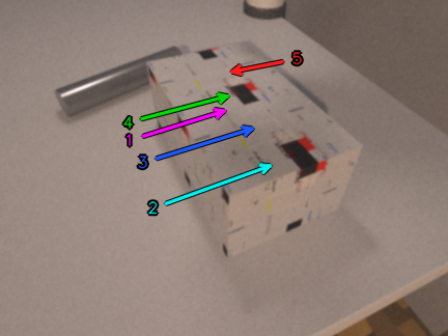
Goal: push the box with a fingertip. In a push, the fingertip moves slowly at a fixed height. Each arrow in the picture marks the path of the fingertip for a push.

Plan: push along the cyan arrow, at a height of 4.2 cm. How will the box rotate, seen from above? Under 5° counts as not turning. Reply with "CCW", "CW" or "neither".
CCW
